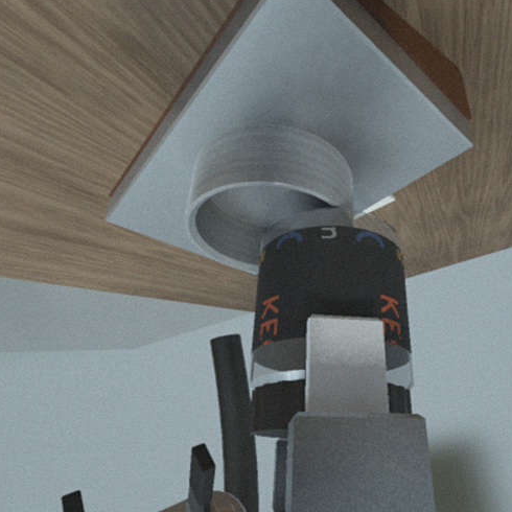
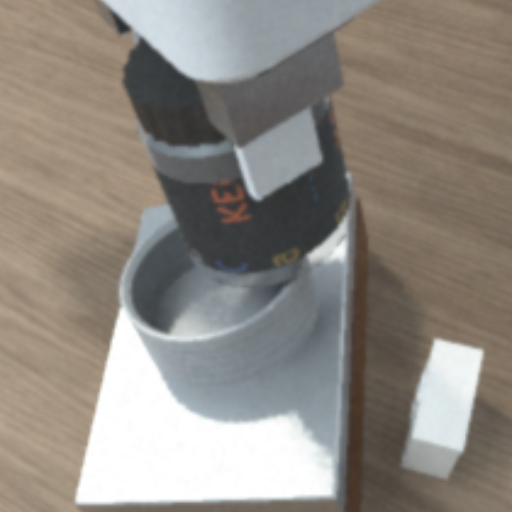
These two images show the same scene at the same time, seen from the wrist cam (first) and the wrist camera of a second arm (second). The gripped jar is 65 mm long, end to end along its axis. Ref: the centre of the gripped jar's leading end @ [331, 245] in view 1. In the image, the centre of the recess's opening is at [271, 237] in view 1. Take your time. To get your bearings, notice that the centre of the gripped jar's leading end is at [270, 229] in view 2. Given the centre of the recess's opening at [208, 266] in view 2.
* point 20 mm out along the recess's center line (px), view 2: [189, 218]
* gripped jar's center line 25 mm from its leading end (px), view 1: [331, 309]
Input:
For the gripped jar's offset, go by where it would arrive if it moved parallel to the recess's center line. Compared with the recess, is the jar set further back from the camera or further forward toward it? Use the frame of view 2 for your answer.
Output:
Further back
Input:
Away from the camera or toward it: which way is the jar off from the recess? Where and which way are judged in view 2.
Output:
away
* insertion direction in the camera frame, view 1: [0.00, -0.90, 0.43]
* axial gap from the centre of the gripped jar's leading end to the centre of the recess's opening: 0.8 mm
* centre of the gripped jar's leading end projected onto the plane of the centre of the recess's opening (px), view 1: [331, 243]
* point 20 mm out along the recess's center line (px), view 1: [268, 288]
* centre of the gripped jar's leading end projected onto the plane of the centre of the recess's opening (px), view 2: [270, 231]
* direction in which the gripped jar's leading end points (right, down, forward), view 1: [0.01, -0.91, 0.42]
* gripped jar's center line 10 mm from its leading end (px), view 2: [262, 205]
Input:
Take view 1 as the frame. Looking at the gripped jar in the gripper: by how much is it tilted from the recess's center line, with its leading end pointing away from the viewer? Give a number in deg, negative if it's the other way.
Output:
-1
